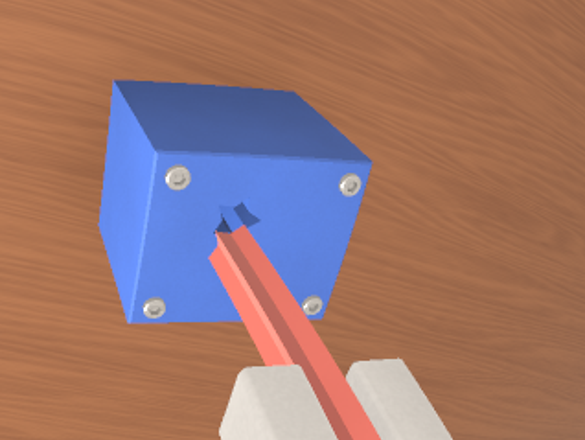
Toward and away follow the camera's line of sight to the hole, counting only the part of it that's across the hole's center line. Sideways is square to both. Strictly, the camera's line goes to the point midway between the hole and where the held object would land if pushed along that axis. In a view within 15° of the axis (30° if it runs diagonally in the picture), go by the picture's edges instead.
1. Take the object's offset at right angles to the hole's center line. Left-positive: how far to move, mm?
-3.9 mm
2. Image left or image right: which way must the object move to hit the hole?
Image right
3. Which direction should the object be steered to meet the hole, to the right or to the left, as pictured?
It should be steered to the right.
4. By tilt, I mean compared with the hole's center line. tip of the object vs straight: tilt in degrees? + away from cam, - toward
+2.0°
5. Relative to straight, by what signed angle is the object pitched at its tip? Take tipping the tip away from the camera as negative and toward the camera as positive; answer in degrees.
-2.0°
